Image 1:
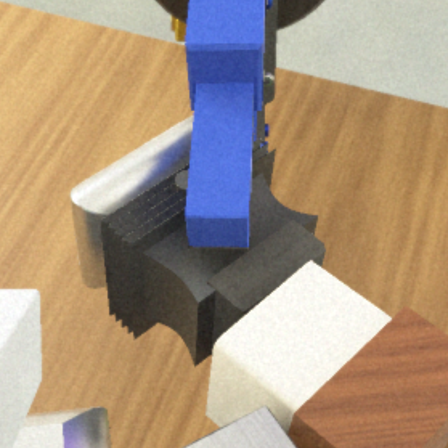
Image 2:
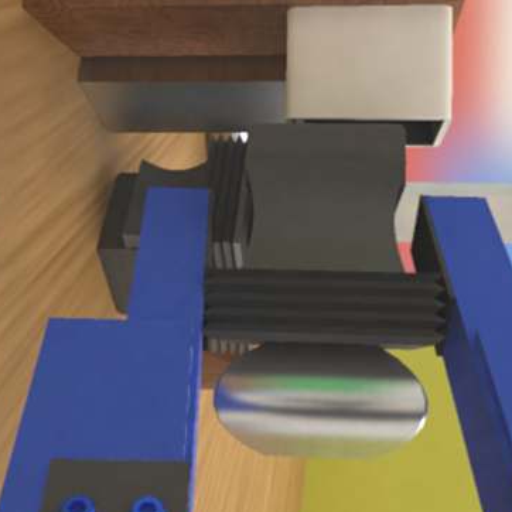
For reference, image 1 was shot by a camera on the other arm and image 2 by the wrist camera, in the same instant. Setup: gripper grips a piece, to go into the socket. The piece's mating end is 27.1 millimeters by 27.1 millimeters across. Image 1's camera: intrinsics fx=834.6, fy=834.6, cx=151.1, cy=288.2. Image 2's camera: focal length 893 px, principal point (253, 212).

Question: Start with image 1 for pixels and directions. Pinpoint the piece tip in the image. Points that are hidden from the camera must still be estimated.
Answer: (279, 313)

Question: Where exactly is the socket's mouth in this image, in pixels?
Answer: (257, 340)

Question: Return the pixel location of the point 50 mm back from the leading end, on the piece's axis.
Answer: (141, 194)

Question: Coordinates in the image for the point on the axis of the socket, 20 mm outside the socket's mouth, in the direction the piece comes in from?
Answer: (191, 287)

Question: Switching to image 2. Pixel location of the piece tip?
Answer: (326, 141)

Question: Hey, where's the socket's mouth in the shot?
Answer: (367, 133)

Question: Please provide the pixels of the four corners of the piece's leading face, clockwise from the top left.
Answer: (251, 122), (401, 124), (392, 158), (263, 156)

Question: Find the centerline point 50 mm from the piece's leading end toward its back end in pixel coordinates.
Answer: (321, 416)

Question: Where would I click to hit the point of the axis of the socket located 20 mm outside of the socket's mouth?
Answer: (365, 232)

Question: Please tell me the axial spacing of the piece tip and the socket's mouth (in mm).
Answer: 4.2 mm

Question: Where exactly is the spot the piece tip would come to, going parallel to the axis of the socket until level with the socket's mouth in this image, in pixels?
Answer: (327, 119)

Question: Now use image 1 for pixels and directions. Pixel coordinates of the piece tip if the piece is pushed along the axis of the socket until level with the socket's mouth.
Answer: (293, 324)

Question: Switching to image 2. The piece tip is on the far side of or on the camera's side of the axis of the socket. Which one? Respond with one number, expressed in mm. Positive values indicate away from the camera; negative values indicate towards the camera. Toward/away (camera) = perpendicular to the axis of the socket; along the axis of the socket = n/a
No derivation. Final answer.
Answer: -13.5

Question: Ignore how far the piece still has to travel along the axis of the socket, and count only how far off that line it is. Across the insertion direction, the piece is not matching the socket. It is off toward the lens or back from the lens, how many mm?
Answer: Toward the lens, 13.5 mm.

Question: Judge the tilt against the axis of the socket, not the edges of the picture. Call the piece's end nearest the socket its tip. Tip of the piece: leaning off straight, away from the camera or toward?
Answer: Away

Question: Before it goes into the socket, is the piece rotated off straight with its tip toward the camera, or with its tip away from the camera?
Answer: It's rotated with its tip away from the camera.

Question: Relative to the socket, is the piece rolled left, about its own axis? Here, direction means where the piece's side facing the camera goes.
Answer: No

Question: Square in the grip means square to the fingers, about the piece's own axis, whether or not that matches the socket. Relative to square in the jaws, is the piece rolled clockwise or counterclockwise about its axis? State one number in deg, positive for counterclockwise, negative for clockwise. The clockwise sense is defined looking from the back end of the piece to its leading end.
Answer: 7
